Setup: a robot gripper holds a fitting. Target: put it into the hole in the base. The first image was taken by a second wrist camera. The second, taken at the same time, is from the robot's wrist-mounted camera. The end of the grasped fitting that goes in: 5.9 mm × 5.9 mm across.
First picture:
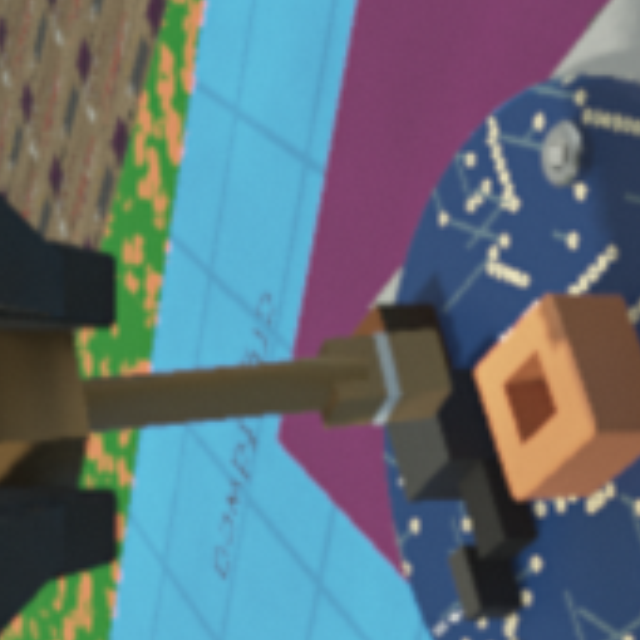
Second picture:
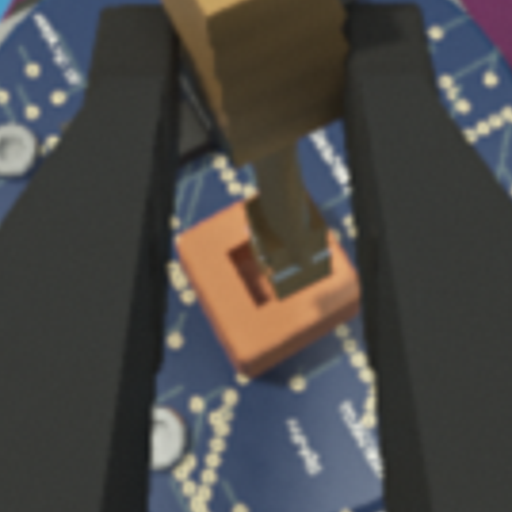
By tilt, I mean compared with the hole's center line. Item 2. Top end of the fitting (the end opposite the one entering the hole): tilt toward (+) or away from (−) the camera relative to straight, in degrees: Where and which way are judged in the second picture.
-10.5°

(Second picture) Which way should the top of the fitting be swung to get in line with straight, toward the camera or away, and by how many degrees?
Toward the camera, 10.5°

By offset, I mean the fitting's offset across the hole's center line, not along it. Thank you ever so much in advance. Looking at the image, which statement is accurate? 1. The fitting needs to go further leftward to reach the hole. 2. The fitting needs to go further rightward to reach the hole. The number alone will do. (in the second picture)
1

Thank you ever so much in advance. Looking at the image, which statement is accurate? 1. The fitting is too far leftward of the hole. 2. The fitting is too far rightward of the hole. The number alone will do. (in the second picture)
2

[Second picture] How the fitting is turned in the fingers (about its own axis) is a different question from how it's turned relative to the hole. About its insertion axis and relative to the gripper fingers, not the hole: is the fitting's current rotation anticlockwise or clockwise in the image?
anticlockwise

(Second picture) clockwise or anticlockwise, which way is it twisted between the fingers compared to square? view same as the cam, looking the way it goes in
anticlockwise

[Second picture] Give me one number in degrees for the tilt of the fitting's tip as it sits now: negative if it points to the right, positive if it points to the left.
-5.1°

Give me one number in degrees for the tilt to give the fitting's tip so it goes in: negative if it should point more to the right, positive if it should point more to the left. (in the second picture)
+5.1°

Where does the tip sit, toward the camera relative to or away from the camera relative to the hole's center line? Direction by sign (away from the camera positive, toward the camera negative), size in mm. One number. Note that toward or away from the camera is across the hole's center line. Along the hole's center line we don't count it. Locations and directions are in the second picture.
-3.6

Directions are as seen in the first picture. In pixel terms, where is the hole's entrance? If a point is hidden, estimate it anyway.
(529, 398)

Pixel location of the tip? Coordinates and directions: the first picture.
(435, 373)

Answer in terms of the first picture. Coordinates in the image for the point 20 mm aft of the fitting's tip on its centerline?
(213, 394)

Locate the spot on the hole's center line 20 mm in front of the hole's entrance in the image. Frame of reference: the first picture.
(336, 400)

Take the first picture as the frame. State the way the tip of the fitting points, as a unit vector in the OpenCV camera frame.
[0.98, -0.09, 0.20]

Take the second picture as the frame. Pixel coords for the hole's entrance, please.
(269, 264)

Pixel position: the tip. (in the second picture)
(293, 265)

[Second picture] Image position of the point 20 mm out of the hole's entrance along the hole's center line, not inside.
(268, 201)

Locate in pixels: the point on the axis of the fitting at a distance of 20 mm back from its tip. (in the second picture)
(274, 158)

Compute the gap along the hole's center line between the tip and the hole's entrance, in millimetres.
12.1 mm

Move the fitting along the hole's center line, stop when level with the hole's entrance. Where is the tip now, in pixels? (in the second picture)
(291, 299)

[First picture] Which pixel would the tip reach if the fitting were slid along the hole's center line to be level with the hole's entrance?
(551, 373)

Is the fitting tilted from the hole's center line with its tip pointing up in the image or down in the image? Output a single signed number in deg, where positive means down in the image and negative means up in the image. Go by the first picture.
-4.8

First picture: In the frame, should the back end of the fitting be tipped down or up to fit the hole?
up

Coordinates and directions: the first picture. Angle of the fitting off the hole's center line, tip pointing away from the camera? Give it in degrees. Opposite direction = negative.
-10.6

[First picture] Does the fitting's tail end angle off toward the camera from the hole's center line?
No
